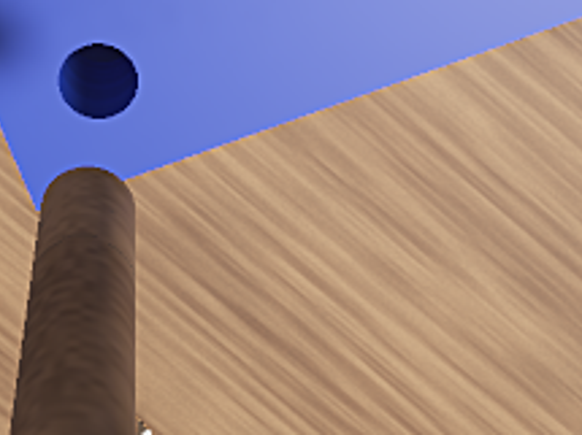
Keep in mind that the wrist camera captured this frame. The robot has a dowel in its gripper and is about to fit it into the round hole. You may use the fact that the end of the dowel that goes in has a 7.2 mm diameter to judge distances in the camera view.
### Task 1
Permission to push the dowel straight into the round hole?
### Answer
Yes. It's lined up and straight, so guide it straight in.
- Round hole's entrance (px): [98, 81]
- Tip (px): [88, 210]
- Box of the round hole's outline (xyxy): [58, 43, 138, 118]
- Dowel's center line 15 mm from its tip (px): [80, 320]
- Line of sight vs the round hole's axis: 22°
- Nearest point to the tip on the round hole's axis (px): [88, 211]
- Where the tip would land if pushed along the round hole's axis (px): [98, 80]
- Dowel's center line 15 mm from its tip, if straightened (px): [79, 319]
